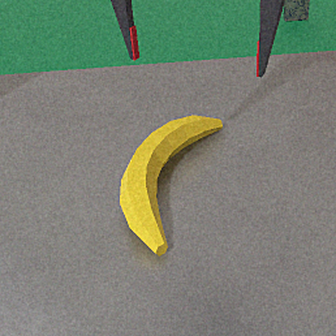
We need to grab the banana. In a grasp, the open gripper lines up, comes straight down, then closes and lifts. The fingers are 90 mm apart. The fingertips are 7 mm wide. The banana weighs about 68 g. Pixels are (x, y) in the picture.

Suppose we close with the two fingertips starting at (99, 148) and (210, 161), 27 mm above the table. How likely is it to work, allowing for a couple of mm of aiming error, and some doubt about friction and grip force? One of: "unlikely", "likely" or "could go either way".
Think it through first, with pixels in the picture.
Way in: clear.
Between the pads: nothing. They close 3 mm short of it.
Answer: unlikely
